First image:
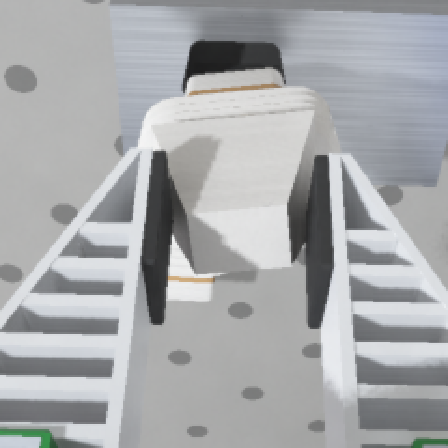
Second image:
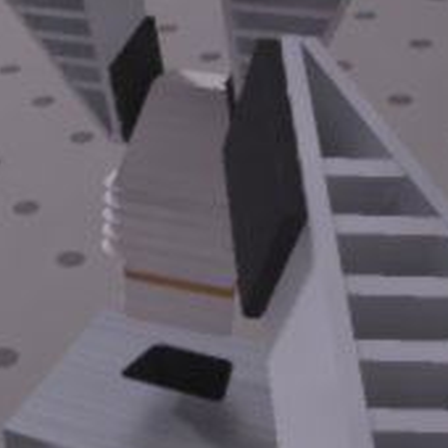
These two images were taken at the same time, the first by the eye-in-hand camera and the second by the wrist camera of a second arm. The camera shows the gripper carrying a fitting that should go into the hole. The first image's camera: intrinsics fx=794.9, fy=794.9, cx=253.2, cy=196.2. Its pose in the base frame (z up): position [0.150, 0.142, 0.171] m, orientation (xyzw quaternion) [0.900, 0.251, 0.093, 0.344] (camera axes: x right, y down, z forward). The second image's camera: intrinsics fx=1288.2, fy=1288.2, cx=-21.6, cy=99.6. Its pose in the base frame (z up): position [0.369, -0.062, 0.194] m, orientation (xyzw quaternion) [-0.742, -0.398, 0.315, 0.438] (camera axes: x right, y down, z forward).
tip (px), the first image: x=236, y=102
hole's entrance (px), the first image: x=234, y=70
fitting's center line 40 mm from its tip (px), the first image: x=239, y=208
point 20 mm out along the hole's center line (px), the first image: x=232, y=128
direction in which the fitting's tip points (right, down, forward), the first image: [-0.03, -0.50, 0.86]
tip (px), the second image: x=183, y=315
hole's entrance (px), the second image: x=181, y=370
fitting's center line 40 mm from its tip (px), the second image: x=195, y=123
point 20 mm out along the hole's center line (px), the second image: x=176, y=287
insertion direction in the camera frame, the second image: [0.12, 0.90, 0.42]
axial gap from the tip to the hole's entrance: 13.0 mm
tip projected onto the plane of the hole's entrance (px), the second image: x=186, y=368
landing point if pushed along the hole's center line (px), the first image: x=237, y=66

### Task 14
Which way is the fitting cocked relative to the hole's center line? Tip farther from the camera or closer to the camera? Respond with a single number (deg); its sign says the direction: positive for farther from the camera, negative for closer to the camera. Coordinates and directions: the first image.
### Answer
+11

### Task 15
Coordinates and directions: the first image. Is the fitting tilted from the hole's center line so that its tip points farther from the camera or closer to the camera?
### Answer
farther

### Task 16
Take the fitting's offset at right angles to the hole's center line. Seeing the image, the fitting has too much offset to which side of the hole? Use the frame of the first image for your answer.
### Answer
The right

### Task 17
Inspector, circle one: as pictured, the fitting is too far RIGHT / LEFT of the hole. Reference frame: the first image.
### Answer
Right

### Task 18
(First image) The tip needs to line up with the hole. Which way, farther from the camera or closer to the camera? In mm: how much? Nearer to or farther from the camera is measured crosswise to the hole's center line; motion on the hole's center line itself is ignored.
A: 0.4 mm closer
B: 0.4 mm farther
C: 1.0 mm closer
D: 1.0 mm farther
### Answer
D

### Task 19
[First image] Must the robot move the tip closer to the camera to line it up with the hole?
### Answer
no

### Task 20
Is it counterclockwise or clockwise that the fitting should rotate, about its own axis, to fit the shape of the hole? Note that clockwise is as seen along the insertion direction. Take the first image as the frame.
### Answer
clockwise
